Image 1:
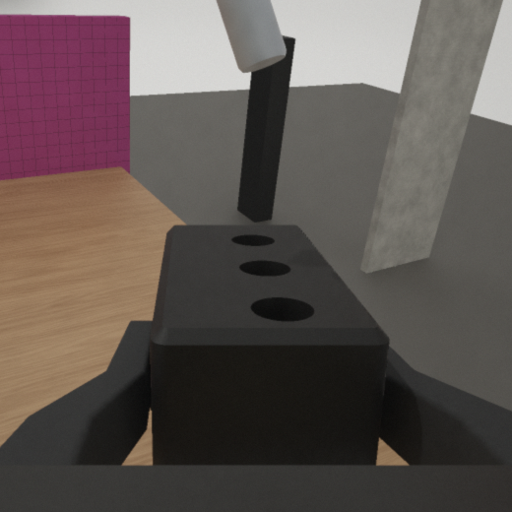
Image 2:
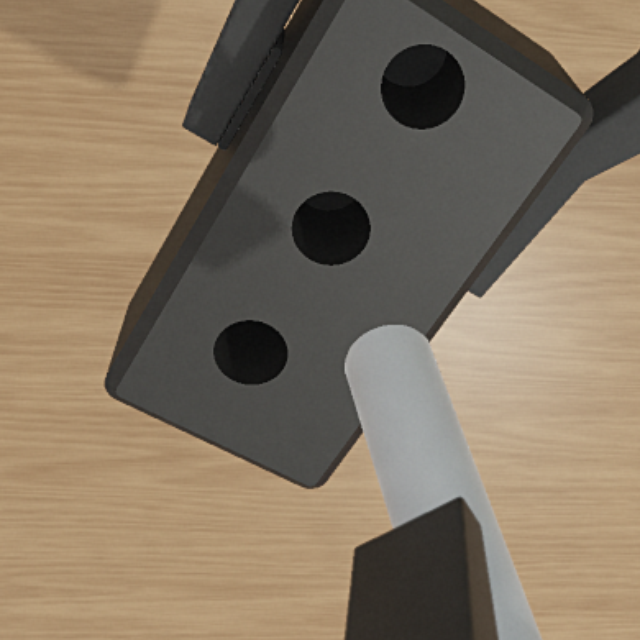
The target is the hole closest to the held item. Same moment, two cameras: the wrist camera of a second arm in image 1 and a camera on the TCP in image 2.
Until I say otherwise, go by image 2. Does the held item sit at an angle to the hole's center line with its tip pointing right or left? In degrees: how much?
Left, 10 degrees
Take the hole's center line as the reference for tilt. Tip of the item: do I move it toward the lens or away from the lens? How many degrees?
Away from the lens, 19°
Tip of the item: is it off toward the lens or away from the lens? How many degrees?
Toward the lens, 19°
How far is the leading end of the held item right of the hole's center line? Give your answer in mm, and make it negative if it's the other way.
6
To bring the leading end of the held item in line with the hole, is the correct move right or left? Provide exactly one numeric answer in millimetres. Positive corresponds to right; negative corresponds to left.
-6
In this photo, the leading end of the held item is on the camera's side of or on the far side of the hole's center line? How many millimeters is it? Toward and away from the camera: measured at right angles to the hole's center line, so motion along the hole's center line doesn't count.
Camera's side, 3 mm
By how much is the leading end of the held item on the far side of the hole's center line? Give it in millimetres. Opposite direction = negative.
-3
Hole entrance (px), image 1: (264, 268)
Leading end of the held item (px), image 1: (263, 64)
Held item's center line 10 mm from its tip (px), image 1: (247, 15)
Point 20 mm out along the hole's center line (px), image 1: (268, 182)
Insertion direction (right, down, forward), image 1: [0.00, 0.96, 0.27]
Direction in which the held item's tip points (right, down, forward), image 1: [0.33, 0.94, 0.10]
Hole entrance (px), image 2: (331, 229)
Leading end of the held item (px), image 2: (385, 353)
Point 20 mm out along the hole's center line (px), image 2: (334, 286)
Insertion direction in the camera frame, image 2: [-0.06, -0.53, 0.84]
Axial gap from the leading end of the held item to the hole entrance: 45 mm
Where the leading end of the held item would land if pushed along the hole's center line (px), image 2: (366, 206)
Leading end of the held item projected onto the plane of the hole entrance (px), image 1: (256, 276)
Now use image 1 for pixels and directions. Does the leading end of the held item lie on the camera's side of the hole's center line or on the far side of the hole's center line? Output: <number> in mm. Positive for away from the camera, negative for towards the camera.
-6
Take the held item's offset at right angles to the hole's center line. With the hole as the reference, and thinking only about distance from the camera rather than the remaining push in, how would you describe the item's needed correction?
Further from the camera
